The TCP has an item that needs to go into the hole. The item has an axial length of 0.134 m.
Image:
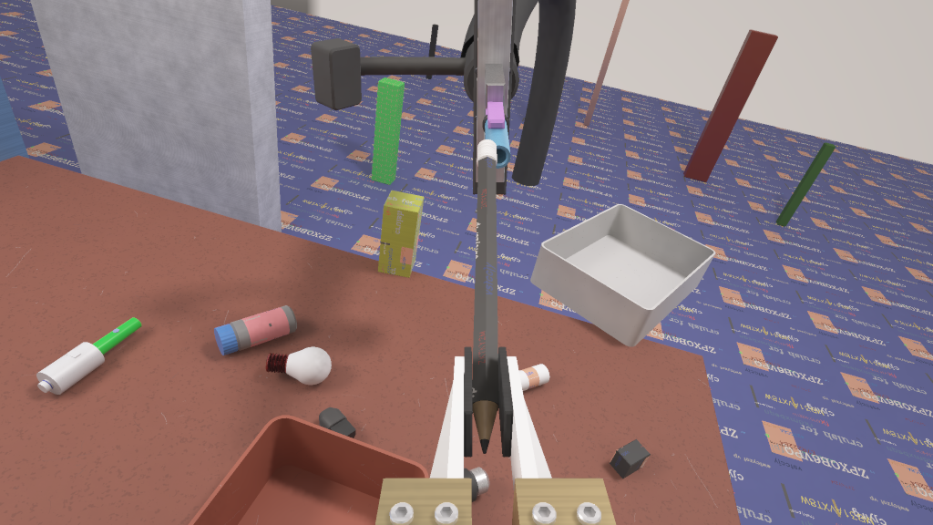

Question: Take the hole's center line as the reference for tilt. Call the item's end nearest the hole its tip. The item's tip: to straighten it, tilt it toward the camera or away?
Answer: Away, by 10.0°.
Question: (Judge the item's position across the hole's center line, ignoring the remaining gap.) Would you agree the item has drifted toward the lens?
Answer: Yes
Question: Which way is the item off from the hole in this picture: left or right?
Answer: left
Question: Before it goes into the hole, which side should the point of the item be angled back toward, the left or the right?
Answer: It should be angled back toward the left.
